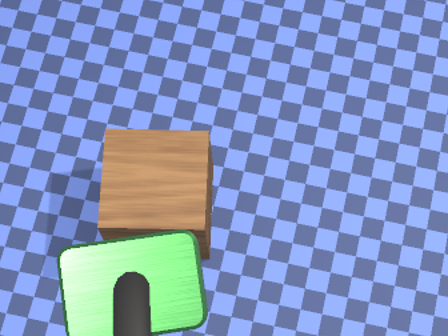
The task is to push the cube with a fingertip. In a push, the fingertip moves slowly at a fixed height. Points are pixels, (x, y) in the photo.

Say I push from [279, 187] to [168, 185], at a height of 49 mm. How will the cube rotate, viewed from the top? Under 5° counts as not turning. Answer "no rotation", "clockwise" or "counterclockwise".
no rotation
